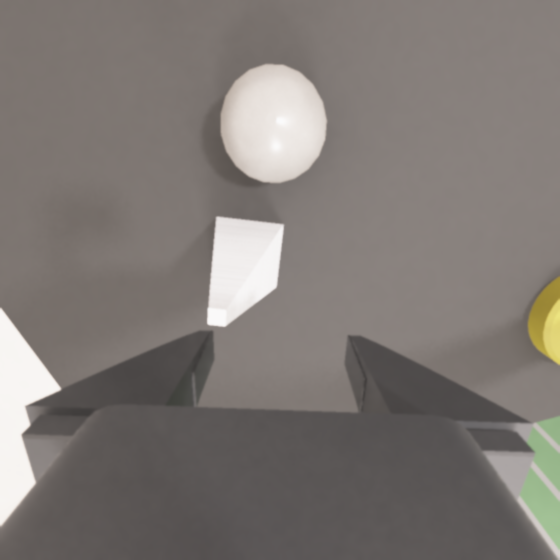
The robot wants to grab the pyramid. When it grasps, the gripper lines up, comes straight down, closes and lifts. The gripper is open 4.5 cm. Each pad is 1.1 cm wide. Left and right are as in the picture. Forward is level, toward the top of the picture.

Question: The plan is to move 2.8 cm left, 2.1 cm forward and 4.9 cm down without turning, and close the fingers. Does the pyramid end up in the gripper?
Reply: No

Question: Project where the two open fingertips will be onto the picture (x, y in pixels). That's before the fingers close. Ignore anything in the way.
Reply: (174, 250) and (270, 253)

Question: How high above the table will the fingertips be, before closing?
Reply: 10.3 cm

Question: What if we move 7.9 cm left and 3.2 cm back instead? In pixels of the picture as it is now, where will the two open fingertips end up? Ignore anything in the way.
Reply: (11, 417) and (129, 422)

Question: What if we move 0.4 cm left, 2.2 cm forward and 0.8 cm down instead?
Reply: (203, 277) and (334, 281)

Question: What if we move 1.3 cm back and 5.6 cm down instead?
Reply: (238, 311) and (324, 314)

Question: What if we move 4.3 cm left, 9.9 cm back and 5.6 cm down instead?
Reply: (175, 437) and (248, 439)
